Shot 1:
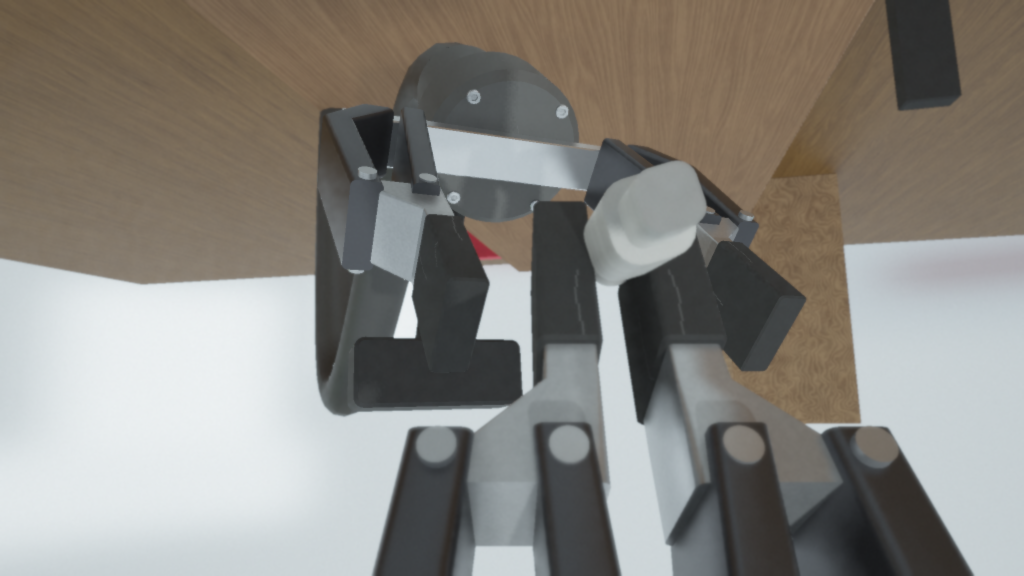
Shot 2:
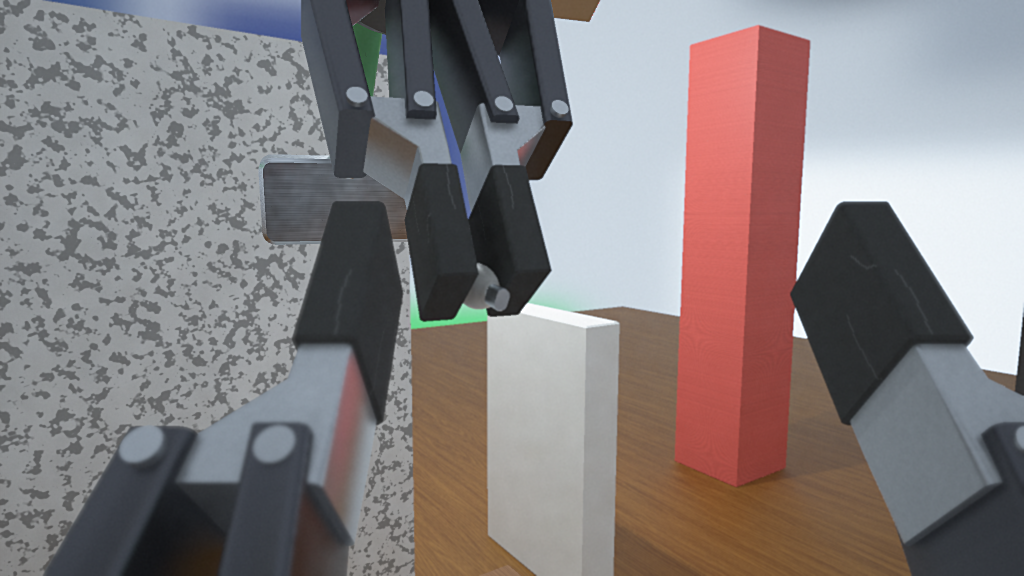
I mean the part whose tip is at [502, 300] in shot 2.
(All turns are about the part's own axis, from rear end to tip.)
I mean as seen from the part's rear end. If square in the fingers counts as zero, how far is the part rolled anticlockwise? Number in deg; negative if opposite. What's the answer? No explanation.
17

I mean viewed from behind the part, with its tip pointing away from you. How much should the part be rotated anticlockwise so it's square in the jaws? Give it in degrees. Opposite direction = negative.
-17

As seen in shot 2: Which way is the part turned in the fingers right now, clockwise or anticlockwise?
Clockwise
